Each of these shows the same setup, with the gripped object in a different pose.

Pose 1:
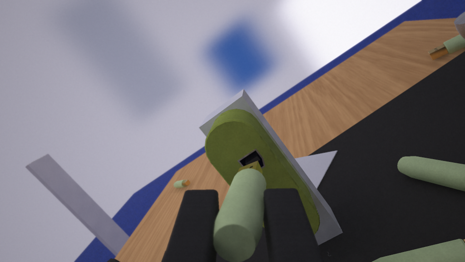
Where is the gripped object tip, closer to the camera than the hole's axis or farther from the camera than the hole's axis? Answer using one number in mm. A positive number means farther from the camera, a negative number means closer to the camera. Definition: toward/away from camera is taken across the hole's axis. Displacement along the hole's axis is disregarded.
0.1
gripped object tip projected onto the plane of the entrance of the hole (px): [252, 162]
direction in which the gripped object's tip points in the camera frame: [0.16, -0.18, 0.97]

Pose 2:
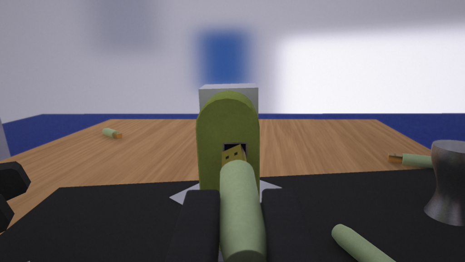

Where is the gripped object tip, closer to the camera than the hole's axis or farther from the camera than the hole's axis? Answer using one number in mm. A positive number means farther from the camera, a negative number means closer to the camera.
0.0
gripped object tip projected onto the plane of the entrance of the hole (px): [235, 153]
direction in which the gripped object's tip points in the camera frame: [-0.04, -0.44, 0.90]

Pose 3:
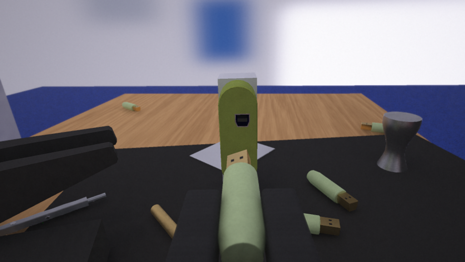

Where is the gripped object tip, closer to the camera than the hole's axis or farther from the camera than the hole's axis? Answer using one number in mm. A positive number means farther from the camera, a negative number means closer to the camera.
-6.9
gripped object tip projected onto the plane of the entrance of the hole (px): [239, 110]
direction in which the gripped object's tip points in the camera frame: [0.02, -0.36, 0.93]

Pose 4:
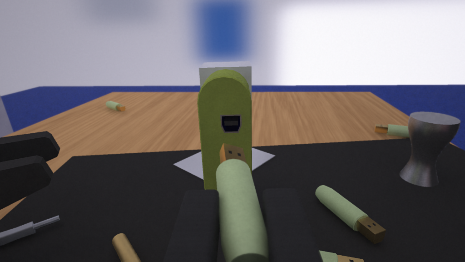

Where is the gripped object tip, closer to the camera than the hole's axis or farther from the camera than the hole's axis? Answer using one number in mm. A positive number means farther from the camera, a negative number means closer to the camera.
3.0
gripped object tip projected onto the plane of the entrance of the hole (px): [231, 129]
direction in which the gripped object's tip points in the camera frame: [-0.10, -0.48, 0.87]
